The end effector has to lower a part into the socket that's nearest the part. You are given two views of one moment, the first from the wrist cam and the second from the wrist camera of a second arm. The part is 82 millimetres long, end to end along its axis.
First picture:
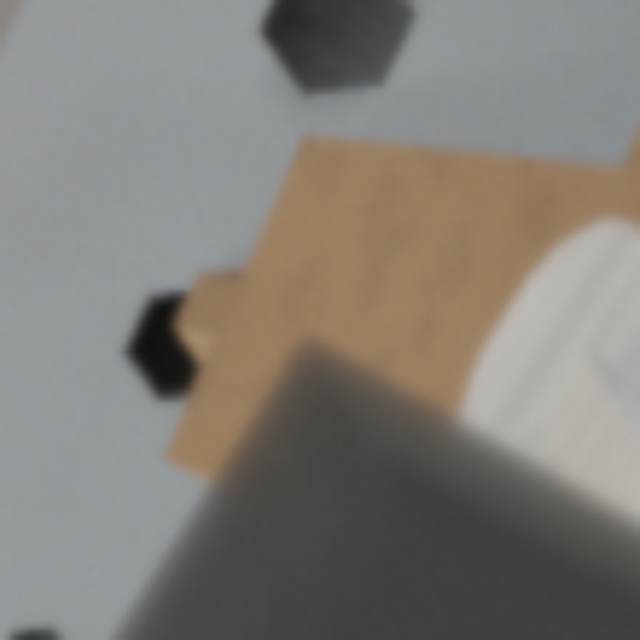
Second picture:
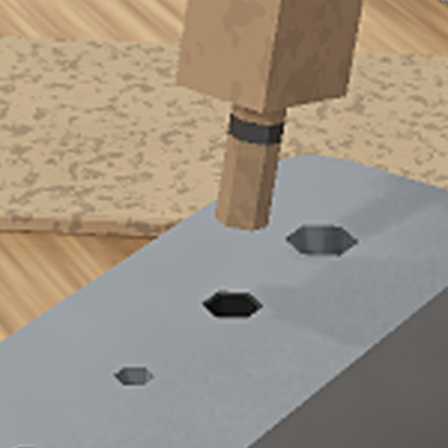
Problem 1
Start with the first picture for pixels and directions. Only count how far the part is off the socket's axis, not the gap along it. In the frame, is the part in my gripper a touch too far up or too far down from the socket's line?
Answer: up

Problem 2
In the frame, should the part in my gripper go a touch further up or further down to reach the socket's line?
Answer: down

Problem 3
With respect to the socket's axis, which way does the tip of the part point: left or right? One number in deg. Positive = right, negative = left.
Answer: -6

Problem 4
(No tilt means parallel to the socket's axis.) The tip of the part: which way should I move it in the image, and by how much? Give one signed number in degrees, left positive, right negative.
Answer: -6°

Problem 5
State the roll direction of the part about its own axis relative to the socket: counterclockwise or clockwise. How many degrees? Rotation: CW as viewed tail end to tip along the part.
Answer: 3° clockwise

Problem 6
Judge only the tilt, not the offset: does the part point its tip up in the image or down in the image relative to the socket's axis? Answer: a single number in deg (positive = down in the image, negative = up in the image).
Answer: +12

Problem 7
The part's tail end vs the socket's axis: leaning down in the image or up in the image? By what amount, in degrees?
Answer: 12° up
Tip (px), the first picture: (228, 319)
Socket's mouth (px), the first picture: (185, 344)
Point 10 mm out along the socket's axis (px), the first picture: (229, 399)
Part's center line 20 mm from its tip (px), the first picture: (370, 355)
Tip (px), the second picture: (240, 223)
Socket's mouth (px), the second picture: (232, 304)
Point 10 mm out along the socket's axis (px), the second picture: (234, 227)
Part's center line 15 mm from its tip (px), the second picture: (261, 96)
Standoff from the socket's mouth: 0.0086 m
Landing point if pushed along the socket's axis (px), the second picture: (239, 289)
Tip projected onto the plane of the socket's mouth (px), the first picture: (190, 274)
